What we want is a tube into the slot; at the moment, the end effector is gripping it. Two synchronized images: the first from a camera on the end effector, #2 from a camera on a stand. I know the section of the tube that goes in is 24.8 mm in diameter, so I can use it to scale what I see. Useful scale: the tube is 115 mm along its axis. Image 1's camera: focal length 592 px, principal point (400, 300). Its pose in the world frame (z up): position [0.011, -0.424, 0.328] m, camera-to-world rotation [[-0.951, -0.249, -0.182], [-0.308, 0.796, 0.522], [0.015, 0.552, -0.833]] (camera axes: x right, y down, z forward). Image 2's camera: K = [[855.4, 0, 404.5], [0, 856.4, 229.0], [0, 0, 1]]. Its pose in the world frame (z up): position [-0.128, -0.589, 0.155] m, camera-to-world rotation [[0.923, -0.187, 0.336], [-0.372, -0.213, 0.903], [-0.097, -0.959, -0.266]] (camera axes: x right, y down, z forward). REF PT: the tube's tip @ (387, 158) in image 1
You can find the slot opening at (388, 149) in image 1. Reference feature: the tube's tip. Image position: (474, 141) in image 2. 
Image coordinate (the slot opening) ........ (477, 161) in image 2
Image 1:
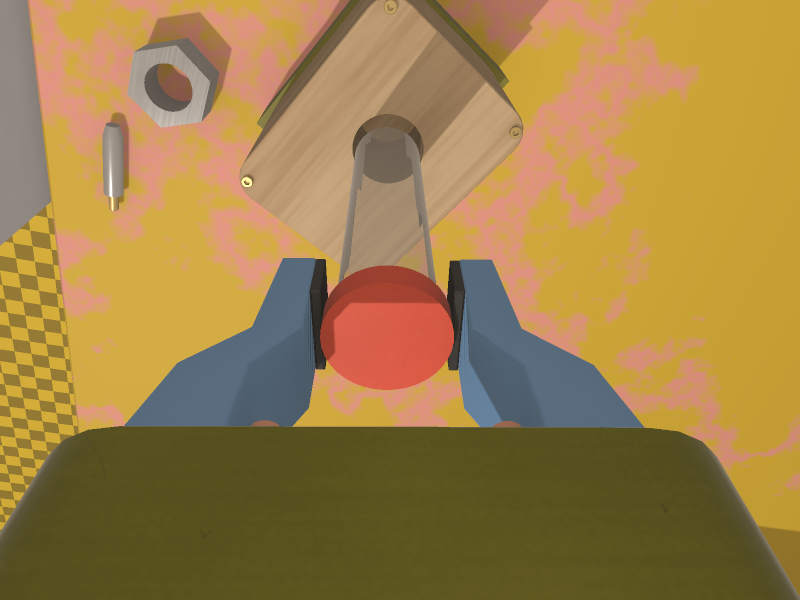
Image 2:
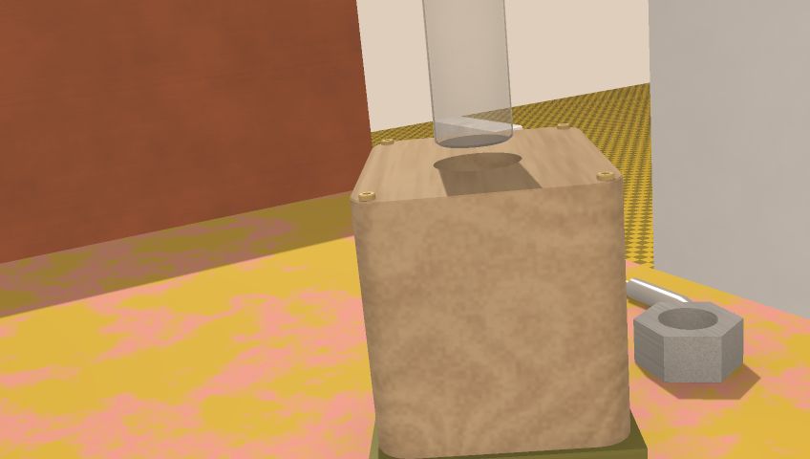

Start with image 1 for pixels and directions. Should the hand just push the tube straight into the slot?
Yes. It's lined up and straight, so push it straight in.
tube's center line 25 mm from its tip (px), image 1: (387, 183)
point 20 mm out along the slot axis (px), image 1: (387, 168)
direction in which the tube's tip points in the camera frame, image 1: [-0.02, -0.55, 0.83]
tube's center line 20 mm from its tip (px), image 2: (469, 77)
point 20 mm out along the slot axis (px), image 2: (472, 98)
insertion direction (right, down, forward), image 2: [0.10, 0.96, 0.27]
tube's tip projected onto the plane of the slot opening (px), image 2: (475, 161)
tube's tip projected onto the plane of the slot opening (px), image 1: (387, 152)
